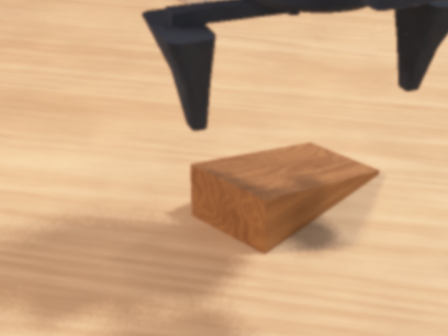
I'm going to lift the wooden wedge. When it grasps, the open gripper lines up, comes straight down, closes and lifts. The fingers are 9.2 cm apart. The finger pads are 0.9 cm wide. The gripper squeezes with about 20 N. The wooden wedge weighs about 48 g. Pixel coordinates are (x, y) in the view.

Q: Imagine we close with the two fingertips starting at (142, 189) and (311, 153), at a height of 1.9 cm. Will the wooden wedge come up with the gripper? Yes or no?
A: No
